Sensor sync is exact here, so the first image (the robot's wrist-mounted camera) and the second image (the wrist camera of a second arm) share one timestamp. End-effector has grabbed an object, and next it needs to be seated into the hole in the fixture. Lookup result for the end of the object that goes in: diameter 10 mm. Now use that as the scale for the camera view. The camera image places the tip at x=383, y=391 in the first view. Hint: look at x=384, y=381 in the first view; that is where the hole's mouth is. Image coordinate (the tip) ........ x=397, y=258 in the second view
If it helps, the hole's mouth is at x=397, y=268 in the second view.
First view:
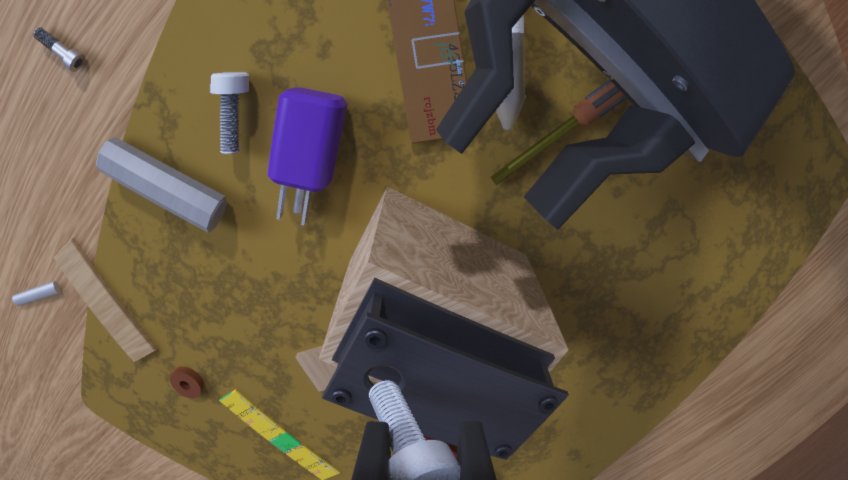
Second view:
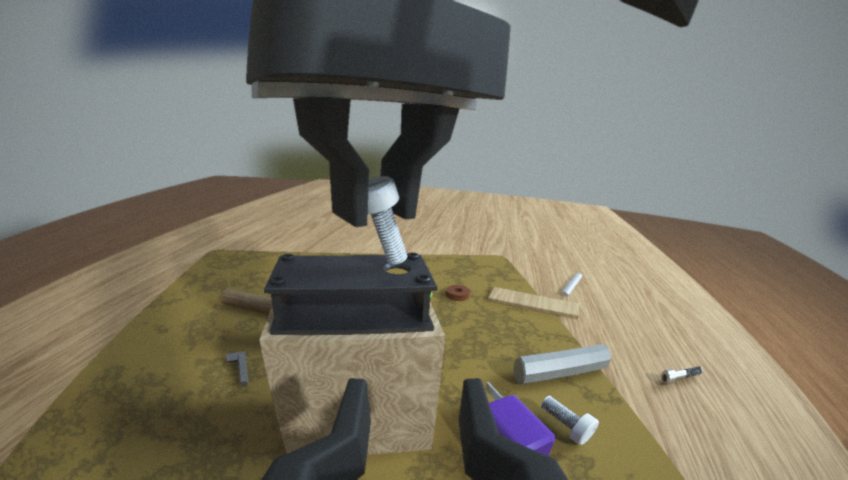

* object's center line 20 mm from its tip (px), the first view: x=404, y=437
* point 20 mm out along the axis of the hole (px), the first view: x=379, y=426
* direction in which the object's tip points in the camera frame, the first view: [-0.37, -0.39, 0.84]
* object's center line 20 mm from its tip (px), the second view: x=384, y=223
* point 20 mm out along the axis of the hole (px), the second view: x=398, y=228
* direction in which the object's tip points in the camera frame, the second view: [0.26, 0.84, 0.48]
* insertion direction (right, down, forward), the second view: [-0.05, 0.96, 0.29]
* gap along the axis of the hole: 5.0 mm
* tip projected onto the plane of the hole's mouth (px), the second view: x=397, y=268
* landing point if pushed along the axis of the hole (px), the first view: x=384, y=381
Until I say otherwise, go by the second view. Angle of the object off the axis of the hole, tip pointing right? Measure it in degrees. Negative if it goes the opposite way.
18
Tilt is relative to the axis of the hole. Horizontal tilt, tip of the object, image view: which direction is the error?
Right
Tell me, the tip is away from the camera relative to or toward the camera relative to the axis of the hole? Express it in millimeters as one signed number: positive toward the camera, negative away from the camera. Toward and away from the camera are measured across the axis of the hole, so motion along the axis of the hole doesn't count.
0.1
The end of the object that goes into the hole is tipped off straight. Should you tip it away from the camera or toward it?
toward
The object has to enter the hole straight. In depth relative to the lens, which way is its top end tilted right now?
Toward the lens
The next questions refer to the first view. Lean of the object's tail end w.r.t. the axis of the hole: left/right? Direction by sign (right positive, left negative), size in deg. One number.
21
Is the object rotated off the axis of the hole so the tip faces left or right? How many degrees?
21° left
